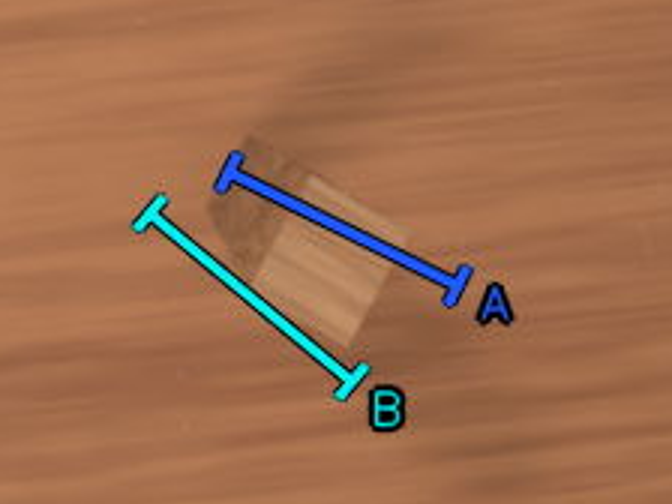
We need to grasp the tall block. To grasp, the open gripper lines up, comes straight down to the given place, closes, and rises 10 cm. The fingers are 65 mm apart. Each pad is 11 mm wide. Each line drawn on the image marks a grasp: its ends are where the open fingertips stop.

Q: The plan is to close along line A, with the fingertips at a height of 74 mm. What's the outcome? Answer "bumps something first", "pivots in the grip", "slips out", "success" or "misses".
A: success
